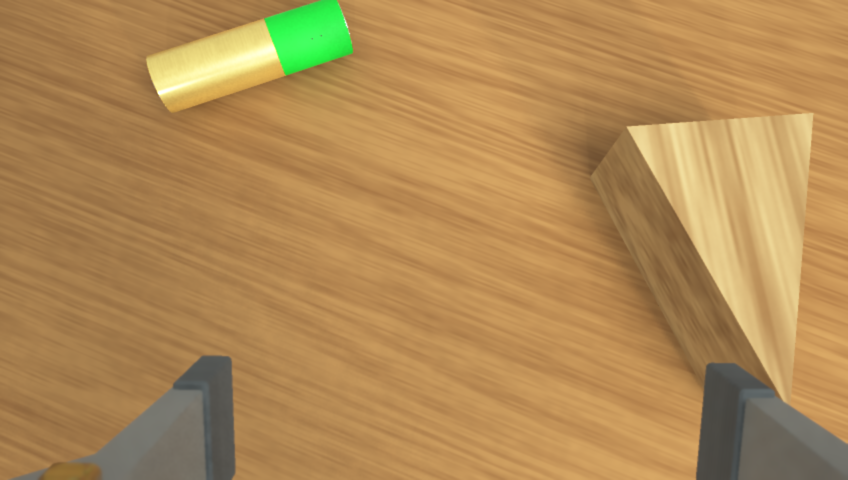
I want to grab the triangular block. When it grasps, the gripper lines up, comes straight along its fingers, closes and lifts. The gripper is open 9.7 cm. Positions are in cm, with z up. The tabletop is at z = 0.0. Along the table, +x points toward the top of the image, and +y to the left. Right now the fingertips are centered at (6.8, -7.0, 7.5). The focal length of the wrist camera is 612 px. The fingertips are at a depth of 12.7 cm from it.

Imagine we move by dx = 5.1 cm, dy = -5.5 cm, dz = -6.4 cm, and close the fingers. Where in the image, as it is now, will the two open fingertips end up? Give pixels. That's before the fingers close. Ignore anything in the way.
(469, 256) and (761, 260)

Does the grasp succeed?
Yes

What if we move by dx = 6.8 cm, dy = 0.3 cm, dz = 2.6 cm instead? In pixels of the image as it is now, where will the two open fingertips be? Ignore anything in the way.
(211, 57) and (700, 65)
